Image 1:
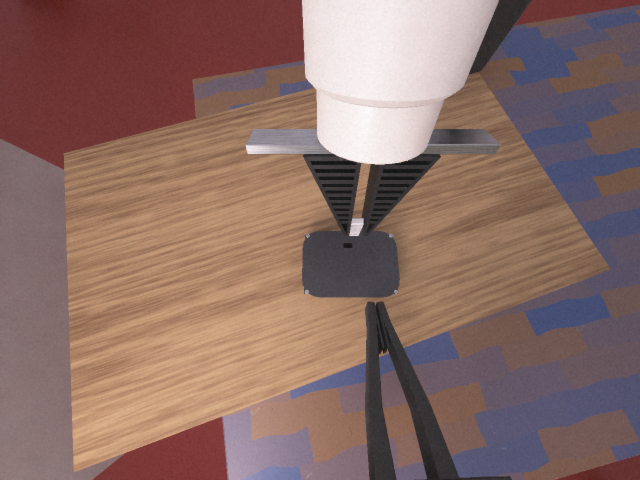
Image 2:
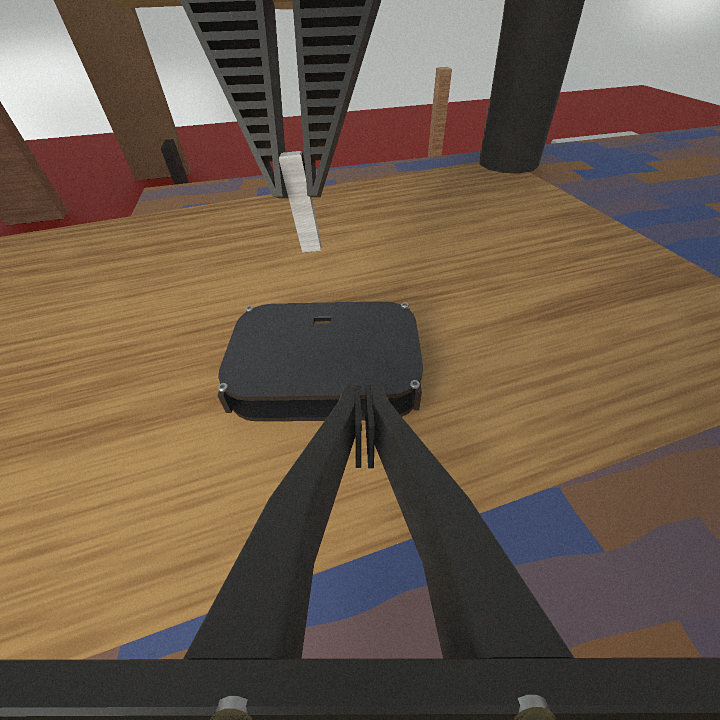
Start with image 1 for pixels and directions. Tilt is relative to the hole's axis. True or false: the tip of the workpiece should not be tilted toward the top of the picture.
True

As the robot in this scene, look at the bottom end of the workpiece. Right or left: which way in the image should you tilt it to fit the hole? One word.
left
